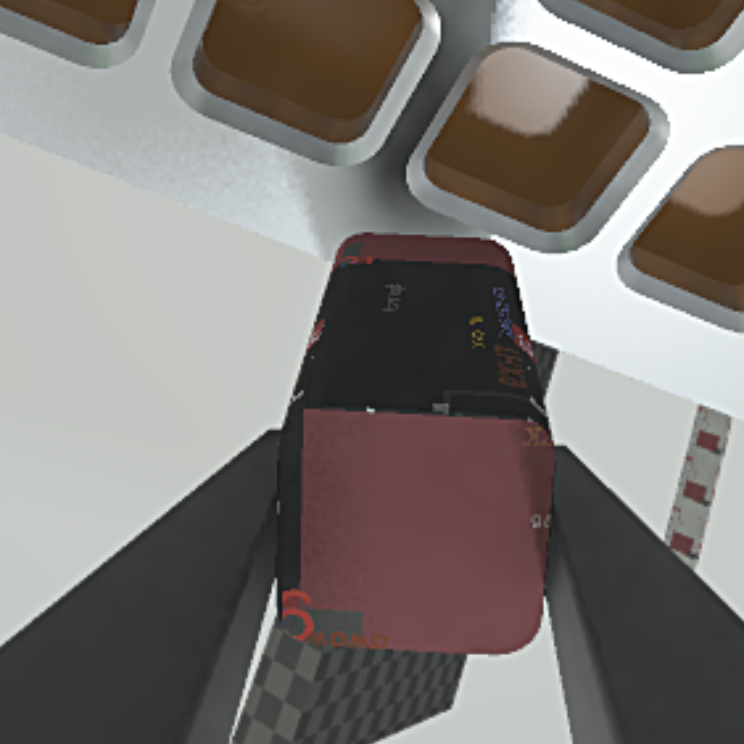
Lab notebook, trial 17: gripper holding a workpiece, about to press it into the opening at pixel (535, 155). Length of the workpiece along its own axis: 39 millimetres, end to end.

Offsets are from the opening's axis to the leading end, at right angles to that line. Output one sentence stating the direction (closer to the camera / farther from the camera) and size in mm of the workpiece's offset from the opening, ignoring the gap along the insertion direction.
The workpiece is 16.0 mm farther from the camera.
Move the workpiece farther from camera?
No
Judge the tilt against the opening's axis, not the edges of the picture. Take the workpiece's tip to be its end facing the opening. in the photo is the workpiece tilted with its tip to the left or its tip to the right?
left
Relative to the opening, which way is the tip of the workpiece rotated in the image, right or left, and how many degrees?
Left, 2 degrees
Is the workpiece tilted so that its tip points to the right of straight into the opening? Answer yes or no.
no
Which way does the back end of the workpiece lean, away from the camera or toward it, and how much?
Toward the camera, 21 degrees.
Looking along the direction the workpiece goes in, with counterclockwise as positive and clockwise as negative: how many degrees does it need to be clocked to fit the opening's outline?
-24°
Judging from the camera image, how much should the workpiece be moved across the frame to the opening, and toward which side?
13.9 mm toward the right
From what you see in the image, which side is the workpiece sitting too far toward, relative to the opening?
The left
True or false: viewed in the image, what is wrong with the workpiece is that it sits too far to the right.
False
